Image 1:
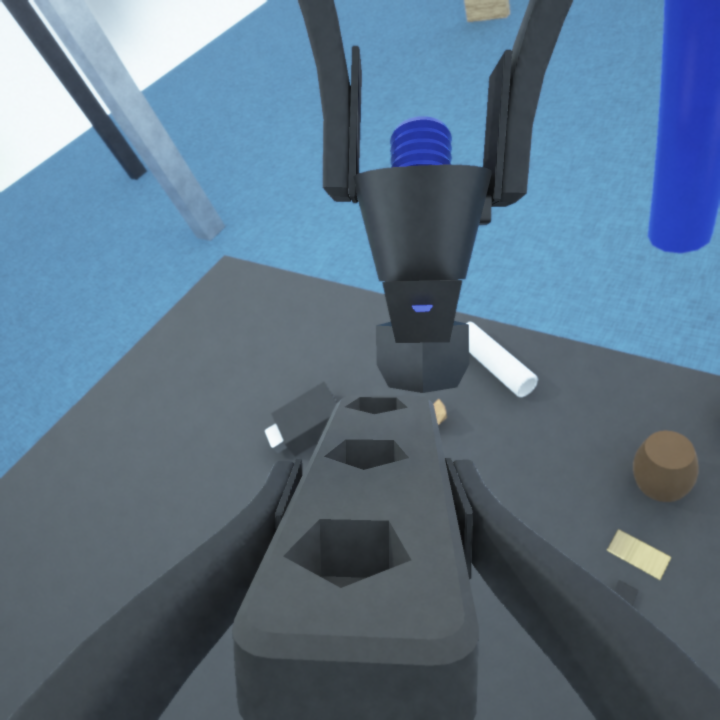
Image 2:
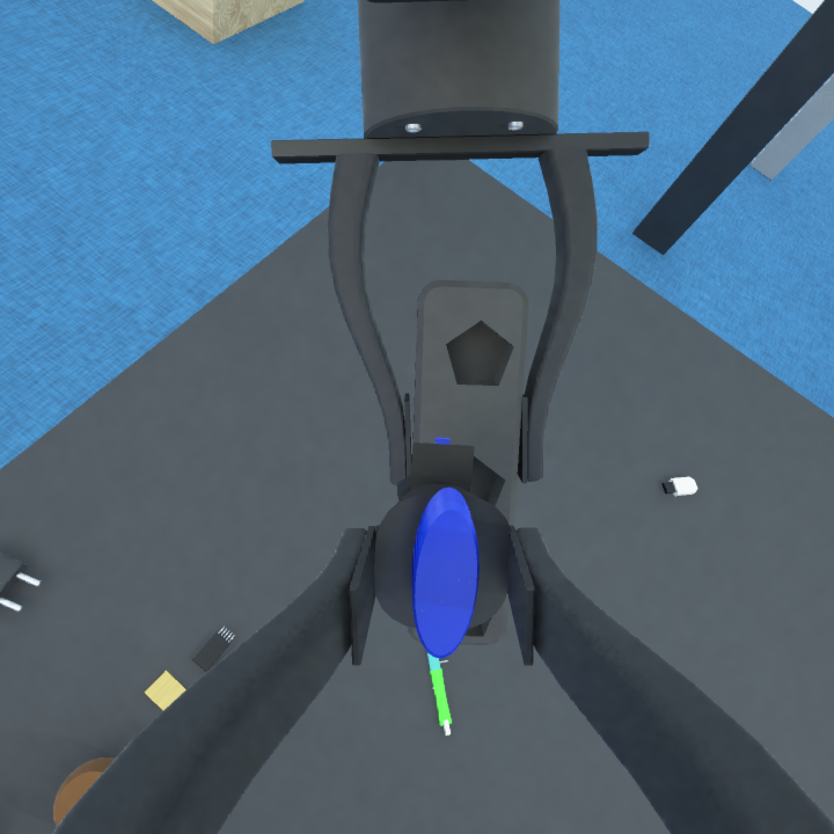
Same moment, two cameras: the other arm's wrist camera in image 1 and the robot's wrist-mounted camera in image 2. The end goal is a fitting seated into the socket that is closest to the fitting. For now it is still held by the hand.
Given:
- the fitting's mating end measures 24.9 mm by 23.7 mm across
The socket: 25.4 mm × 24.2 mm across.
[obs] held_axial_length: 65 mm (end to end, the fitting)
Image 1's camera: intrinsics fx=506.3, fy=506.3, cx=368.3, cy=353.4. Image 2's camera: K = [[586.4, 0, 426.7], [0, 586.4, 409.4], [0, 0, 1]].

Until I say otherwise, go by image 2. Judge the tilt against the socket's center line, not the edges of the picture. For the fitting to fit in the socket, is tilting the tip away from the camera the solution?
Yes

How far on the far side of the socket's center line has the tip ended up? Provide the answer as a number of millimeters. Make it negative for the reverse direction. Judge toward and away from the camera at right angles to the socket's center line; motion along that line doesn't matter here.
-10.9

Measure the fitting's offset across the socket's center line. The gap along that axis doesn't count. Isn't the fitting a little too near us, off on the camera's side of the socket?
Yes

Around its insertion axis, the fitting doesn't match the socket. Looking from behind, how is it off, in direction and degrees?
Clockwise by 2°

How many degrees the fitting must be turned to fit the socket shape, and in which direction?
2° counterclockwise
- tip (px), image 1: (422, 385)
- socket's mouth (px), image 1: (367, 452)
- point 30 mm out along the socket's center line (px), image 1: (366, 355)
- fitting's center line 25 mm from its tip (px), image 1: (422, 295)
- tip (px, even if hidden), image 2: (433, 489)
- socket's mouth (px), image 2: (472, 489)
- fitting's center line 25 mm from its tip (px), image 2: (436, 517)
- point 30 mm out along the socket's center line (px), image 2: (481, 517)
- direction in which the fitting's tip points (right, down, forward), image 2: [-0.04, -0.21, 0.98]
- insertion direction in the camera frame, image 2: [-0.02, -0.19, 0.98]
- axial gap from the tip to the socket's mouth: 22.9 mm
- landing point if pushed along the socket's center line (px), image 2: (431, 470)
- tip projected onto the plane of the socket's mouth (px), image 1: (422, 462)

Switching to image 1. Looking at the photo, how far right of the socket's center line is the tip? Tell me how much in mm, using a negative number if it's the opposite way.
16.2

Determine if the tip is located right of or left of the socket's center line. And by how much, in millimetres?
16.2 mm right
